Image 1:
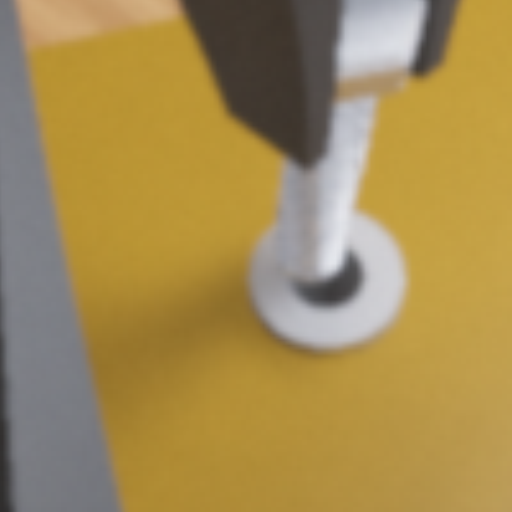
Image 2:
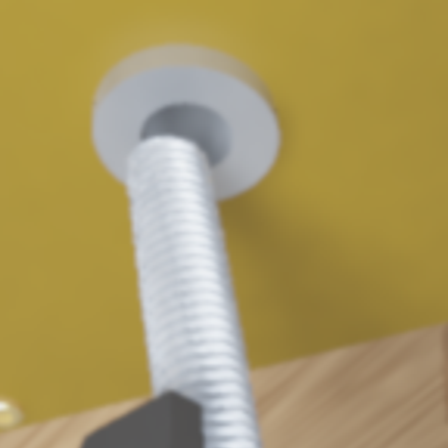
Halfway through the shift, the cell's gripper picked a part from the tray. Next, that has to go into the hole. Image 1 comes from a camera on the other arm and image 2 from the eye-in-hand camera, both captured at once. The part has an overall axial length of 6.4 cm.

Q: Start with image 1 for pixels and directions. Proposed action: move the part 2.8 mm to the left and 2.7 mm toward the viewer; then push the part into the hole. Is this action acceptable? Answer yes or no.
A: No. That move goes the wrong way. Tilt the part's rear end 5° to the left and 5° away from the viewer, pivoting on its tip. Move the part 2.8 mm to the right and 2.7 mm toward the viewer. Then guide it straight in.
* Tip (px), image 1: [306, 250]
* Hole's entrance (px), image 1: [326, 274]
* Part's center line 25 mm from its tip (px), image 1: [321, 169]
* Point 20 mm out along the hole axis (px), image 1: [326, 199]
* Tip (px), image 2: [167, 167]
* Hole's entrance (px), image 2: [187, 138]
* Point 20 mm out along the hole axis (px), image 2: [191, 258]
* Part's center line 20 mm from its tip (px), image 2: [185, 277]
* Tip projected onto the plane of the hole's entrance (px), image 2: [167, 156]
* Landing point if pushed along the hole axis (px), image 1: [306, 257]
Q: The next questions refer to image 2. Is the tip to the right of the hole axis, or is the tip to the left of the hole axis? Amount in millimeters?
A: 2.4 mm left
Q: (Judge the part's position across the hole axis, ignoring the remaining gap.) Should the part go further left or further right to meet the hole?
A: right
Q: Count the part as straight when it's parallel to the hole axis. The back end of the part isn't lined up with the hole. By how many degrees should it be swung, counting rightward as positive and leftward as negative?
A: -5°
